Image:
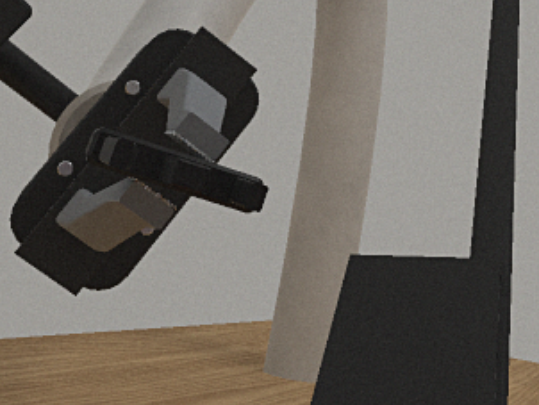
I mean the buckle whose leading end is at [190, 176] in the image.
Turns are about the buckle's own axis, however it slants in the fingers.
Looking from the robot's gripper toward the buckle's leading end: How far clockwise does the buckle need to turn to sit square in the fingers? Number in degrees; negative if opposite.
-19
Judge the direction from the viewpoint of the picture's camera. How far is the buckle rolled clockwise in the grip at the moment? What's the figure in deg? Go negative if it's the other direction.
-19
